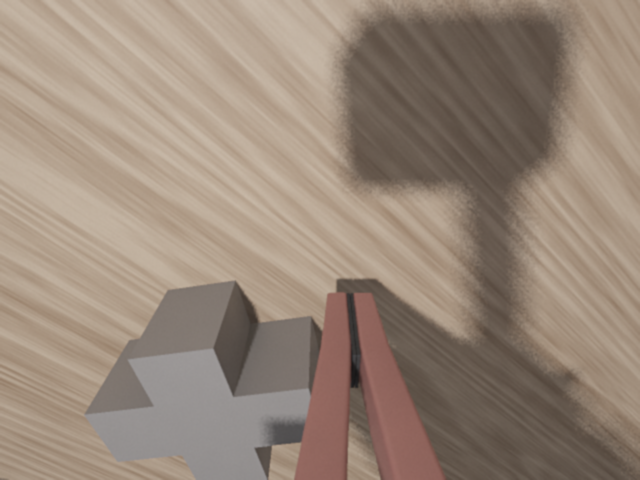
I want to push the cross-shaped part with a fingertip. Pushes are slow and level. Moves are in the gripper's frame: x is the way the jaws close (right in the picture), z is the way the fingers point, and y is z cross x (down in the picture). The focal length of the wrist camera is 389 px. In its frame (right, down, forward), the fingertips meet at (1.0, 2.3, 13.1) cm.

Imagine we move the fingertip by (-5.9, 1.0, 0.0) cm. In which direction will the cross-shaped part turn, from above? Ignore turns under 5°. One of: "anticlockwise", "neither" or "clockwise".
anticlockwise

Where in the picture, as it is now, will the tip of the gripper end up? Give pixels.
(180, 330)

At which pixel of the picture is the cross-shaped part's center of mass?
(217, 386)

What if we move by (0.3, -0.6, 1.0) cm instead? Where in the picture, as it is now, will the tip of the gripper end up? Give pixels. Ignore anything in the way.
(357, 276)

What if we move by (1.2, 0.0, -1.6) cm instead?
(393, 341)

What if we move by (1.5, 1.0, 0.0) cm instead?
(391, 329)
